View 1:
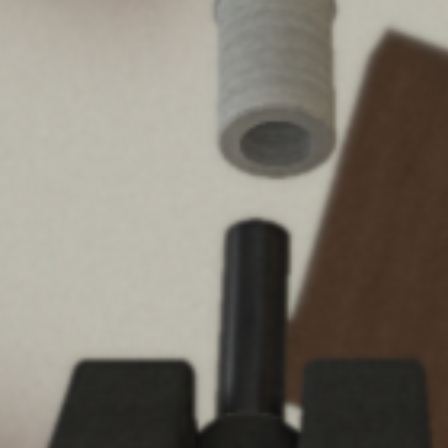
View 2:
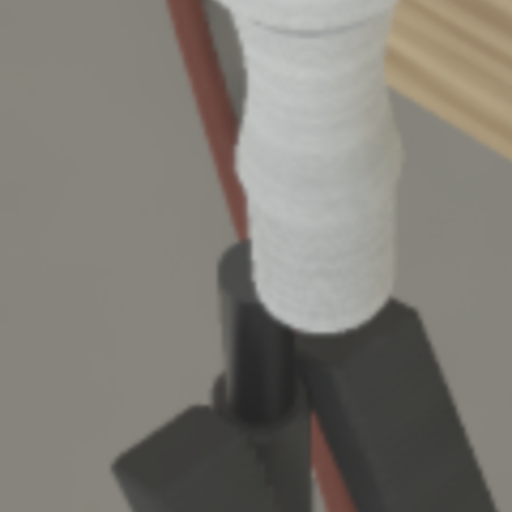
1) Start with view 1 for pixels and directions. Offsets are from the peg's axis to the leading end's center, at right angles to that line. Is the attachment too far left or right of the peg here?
right

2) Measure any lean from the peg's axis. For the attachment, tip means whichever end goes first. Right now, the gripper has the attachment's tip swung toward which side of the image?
Right

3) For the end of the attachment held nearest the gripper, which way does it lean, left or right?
left

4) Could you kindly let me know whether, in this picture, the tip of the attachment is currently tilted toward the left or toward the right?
The tip is tilted toward the right.

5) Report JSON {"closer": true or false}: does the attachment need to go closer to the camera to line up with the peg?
{"closer": false}
